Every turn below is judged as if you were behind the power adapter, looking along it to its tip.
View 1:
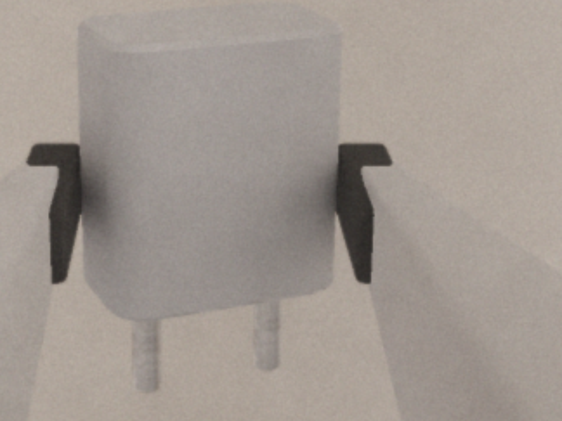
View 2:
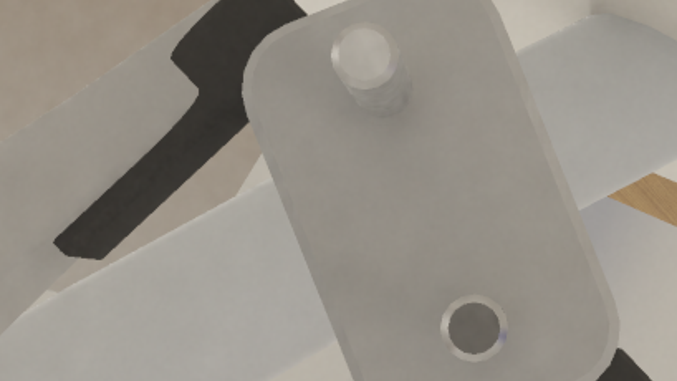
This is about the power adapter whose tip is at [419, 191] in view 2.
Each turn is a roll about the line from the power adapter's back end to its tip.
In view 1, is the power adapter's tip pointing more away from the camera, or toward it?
Away
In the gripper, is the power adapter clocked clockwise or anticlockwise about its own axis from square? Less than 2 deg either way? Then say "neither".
Anticlockwise
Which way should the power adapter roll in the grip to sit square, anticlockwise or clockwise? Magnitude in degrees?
Clockwise, 21 deg
